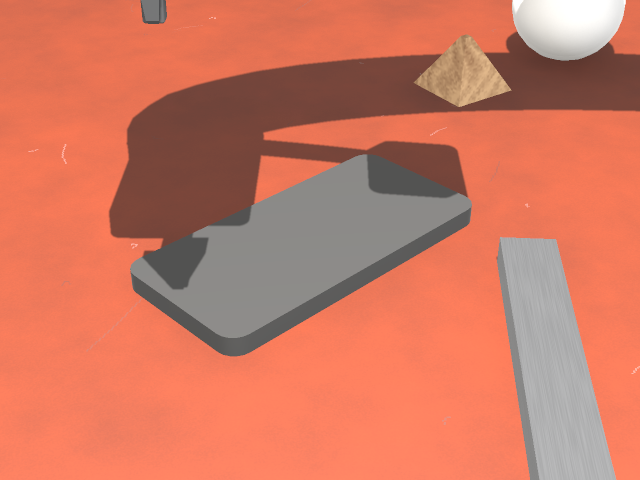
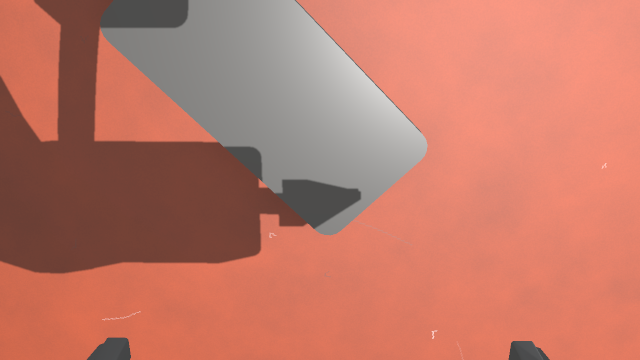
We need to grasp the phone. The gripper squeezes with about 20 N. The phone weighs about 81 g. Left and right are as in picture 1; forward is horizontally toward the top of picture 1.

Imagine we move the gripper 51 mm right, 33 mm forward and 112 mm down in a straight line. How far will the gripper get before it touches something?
All the way
